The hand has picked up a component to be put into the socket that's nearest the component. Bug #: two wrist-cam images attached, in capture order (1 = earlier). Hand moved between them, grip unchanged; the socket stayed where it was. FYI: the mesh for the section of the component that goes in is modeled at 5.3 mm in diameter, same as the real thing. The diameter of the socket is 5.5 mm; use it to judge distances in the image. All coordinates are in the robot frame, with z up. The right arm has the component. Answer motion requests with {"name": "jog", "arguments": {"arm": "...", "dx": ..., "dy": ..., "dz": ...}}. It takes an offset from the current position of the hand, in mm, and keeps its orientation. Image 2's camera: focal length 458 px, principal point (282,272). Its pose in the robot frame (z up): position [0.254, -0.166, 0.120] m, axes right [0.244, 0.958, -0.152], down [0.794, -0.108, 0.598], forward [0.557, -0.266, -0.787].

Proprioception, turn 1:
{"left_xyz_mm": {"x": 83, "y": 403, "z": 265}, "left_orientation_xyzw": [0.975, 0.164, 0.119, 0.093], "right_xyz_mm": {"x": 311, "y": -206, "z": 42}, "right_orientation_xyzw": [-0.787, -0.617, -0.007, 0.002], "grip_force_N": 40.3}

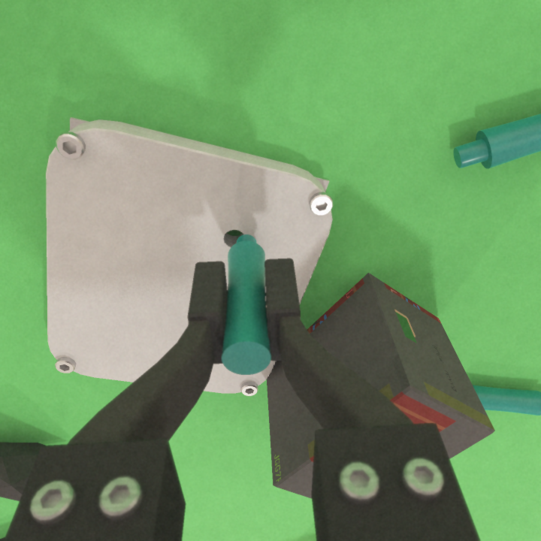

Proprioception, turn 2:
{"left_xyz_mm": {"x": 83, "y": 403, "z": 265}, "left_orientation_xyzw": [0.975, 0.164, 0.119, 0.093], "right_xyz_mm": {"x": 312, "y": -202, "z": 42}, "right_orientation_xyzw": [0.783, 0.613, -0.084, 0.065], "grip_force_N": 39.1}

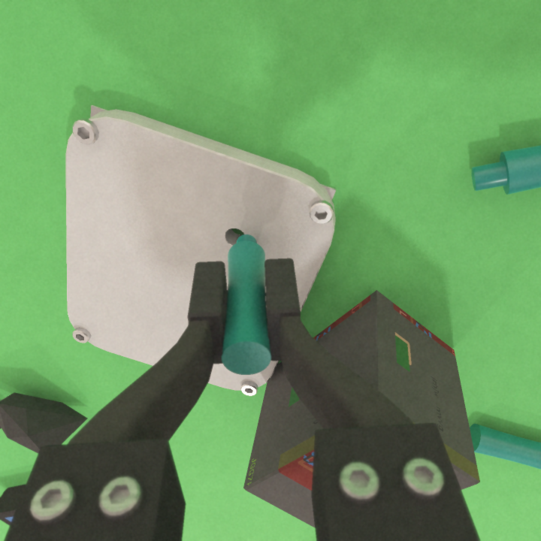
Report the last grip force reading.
39.1 N
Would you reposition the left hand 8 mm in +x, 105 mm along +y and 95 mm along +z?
{"name": "jog", "arguments": {"arm": "left", "dx": 8, "dy": 105, "dz": 95}}
